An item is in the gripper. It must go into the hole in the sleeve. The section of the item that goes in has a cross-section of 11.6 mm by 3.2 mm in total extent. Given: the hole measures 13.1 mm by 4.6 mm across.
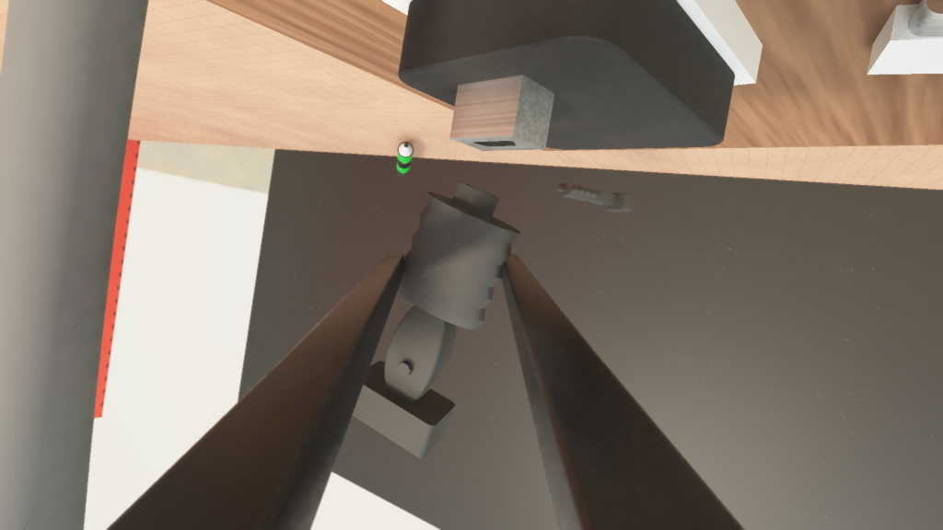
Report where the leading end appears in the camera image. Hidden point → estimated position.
[480, 190]

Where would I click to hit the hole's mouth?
[496, 143]

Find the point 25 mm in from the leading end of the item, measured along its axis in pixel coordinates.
[447, 278]

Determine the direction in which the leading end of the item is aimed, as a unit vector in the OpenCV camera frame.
[0.35, -0.90, -0.27]

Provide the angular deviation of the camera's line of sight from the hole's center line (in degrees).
78

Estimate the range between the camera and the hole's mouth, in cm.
12.7 cm

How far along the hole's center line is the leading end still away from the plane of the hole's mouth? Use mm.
12 mm

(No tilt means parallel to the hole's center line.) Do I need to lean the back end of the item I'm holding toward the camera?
Yes.

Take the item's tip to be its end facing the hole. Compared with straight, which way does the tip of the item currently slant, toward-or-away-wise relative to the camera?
Toward the camera

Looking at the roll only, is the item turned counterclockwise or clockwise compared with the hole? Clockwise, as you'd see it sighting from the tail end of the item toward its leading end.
Clockwise

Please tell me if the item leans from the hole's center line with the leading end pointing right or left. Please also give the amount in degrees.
11° right

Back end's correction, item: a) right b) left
a

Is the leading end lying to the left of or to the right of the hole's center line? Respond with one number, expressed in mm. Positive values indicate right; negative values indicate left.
-2

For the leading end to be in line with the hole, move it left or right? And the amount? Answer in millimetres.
2 mm right

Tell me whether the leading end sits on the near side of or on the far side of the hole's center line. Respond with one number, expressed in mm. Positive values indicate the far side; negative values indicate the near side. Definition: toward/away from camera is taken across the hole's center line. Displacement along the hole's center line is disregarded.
0
